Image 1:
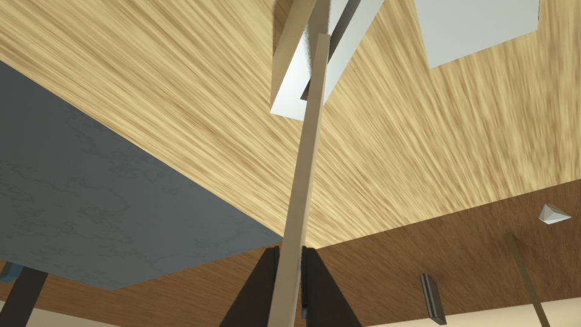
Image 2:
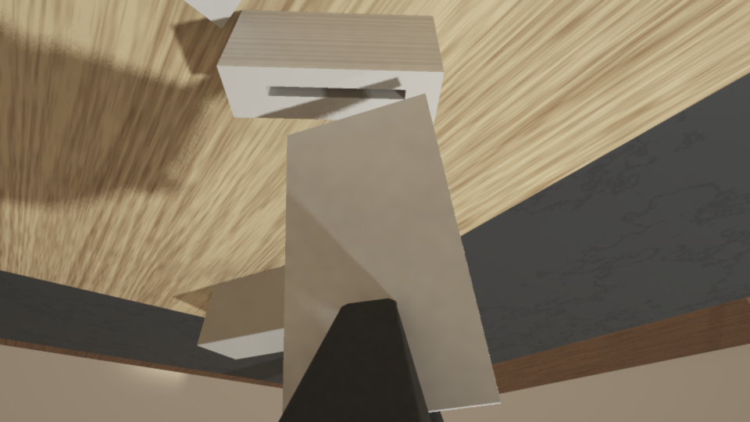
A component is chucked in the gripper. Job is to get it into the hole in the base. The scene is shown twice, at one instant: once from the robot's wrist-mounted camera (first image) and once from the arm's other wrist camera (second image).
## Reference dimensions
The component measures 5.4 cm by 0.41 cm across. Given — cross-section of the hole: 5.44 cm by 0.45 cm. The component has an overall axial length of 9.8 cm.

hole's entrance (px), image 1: [327, 54]
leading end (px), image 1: [319, 90]
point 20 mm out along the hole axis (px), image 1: [330, 86]
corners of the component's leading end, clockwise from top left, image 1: [318, 33], [330, 34], [320, 131], [311, 130]
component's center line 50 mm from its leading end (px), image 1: [303, 195]
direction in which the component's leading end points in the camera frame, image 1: [0.15, -0.82, 0.55]
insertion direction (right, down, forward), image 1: [0.00, -0.80, 0.61]
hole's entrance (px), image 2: [336, 92]
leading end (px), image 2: [355, 118]
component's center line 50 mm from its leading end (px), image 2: [368, 239]
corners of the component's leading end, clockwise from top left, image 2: [287, 134], [425, 92], [427, 100], [292, 141]
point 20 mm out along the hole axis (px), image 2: [332, 126]
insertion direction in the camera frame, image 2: [0.00, -0.80, 0.61]
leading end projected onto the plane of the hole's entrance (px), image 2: [356, 95]
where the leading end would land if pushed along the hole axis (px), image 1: [318, 68]
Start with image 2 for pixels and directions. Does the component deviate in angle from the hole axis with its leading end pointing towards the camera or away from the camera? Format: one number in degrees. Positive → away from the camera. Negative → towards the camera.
-7
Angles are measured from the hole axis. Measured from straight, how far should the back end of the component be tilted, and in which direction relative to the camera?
7°, toward the camera
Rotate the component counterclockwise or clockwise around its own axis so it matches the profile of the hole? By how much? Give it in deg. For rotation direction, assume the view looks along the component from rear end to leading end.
clockwise, 19 deg
